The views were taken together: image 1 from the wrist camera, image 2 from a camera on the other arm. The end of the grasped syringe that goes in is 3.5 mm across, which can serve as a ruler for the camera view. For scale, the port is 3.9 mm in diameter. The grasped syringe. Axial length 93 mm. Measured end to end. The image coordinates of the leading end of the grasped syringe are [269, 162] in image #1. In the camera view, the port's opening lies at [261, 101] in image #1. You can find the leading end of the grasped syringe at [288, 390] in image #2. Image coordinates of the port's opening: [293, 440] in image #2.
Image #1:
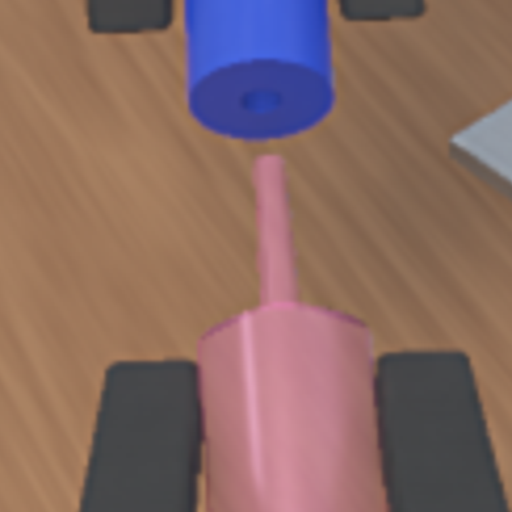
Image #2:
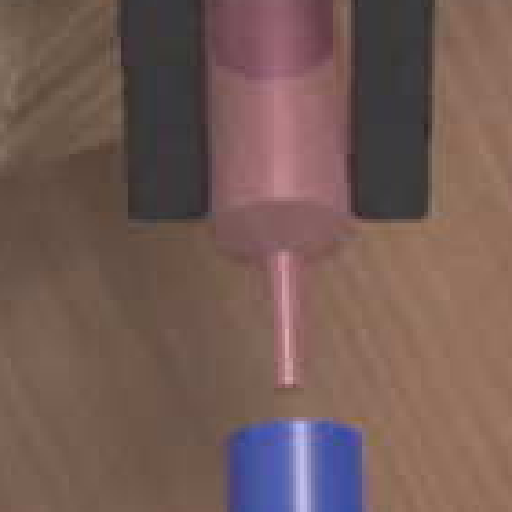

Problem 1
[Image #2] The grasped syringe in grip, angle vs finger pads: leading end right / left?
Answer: right
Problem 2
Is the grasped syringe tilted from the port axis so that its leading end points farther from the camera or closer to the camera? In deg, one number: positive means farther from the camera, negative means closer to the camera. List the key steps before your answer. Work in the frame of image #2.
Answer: Leading end at [288, 390]
30 mm back along its center line: [276, 132]
If it were straight, that would be at [282, 122]
The difference has a component of 9.1 px farther from the camera
At about 4.51 px/mm, that's 9.1 / 4.51 = 2.0 mm
Its rear end leans asin(2.0 / 30) = 4° that way, so its leading end points closer to the camera
=> -4
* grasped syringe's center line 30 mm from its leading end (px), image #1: [295, 479]
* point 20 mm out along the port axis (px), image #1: [271, 294]
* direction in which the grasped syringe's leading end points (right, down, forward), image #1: [-0.08, -0.90, 0.42]
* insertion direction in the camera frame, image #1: [-0.06, -0.88, 0.48]
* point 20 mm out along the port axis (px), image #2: [289, 253]
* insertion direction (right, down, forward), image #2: [0.03, 0.96, -0.29]
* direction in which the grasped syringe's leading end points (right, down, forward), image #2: [0.05, 0.93, -0.35]
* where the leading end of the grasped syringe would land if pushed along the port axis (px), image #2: [289, 444]
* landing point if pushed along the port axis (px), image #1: [266, 109]
